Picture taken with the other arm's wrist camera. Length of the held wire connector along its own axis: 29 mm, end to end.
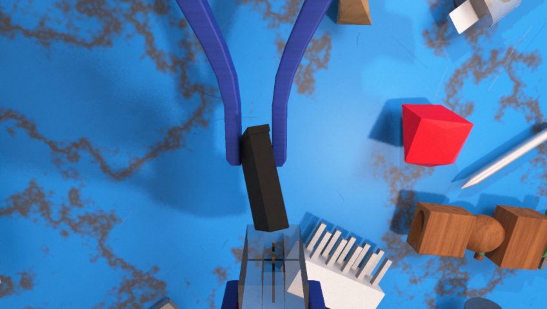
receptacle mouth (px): (273, 250)
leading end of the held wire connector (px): (270, 229)
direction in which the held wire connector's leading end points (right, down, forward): [0.21, 0.97, -0.12]
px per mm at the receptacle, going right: 3.5
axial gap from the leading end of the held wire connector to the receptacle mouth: 5 mm
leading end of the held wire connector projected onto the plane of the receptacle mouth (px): (270, 243)
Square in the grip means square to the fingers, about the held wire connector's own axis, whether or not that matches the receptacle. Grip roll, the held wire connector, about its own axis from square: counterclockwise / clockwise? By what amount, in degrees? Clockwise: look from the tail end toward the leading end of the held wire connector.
counterclockwise, 18 deg
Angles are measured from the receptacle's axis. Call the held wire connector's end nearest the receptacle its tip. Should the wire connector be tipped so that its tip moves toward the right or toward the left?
Its tip should move toward the left.
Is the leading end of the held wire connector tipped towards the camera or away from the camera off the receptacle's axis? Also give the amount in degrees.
towards, 23 deg
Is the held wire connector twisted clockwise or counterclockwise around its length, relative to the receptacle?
counterclockwise
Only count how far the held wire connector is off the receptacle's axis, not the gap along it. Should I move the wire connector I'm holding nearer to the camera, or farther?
I should move it nearer.
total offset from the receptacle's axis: 4 mm
